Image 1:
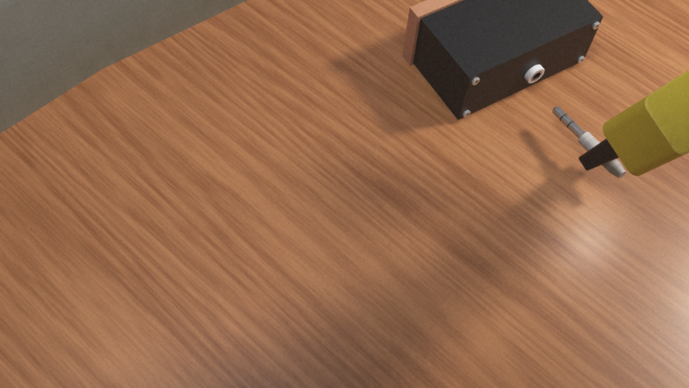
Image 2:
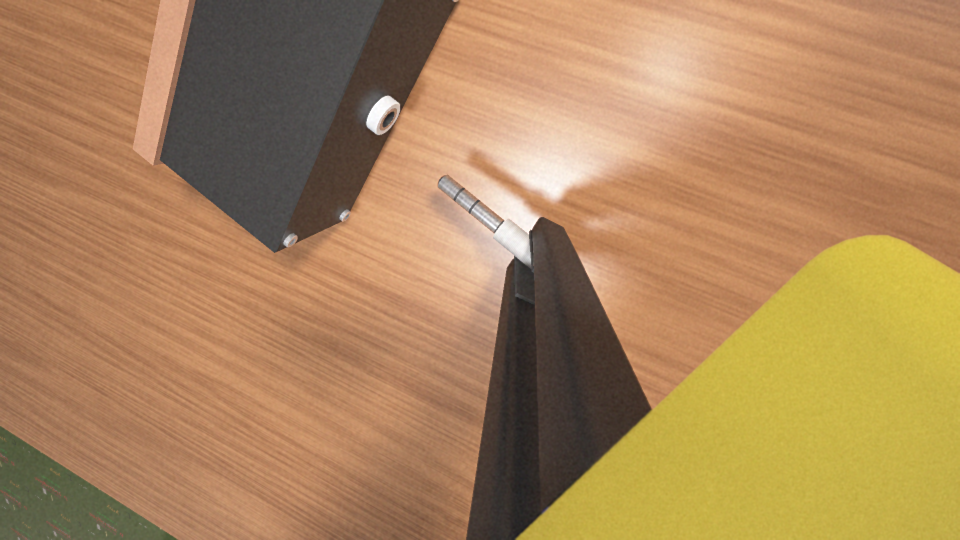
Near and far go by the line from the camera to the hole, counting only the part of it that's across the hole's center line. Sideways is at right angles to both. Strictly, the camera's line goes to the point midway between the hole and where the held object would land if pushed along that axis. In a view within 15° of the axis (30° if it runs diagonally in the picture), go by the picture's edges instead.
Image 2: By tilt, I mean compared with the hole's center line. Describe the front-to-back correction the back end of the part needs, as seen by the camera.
Leaning away from the camera
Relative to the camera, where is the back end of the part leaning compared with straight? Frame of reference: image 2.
Toward the camera
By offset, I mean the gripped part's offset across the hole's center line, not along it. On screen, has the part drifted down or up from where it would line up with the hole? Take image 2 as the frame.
Down
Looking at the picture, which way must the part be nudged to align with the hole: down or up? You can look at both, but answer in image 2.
Up
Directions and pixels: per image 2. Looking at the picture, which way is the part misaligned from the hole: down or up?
Down
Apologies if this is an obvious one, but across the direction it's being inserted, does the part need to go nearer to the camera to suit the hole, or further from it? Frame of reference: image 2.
nearer
